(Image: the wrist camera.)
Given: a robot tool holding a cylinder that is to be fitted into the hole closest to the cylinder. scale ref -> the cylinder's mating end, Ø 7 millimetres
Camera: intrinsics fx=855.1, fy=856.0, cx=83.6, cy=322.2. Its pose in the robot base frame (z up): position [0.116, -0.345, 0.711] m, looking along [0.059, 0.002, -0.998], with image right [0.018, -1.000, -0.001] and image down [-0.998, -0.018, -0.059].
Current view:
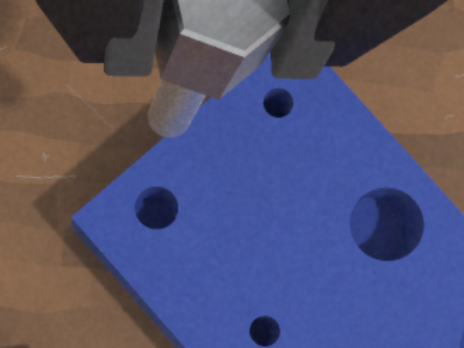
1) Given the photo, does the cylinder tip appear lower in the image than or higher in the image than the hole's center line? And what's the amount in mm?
Higher, 8.5 mm
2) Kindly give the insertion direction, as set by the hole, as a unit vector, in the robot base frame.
[0.00, 0.00, -1.00]
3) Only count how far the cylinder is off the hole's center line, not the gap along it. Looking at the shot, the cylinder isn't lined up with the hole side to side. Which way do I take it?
Right
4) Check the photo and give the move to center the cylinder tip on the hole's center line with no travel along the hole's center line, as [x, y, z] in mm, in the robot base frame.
[-8.5, -0.8, 0.0]
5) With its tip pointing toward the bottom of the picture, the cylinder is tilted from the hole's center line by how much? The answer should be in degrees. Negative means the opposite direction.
+5
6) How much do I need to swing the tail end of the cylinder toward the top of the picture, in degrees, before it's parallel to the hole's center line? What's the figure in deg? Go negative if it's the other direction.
-5
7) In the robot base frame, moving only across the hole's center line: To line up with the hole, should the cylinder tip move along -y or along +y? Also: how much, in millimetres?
-y, 0.8 mm
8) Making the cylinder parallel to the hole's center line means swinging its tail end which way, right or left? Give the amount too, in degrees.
Left, 5°
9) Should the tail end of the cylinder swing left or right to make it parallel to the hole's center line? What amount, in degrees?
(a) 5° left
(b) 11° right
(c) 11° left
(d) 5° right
a
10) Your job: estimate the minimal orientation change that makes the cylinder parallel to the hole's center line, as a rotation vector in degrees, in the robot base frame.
[-5, -6, 0]
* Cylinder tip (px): [169, 117]
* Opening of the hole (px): [156, 207]
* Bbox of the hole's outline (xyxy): [134, 186, 178, 229]
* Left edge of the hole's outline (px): [134, 207]
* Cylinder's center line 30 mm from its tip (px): [214, 24]
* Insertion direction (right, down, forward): [0.00, 0.06, 1.00]
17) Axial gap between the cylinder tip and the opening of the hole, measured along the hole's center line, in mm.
Can't tell exactly from nearly end-on: roughly 23 to 41 mm. A side view would settle it.
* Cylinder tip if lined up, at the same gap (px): [173, 169]
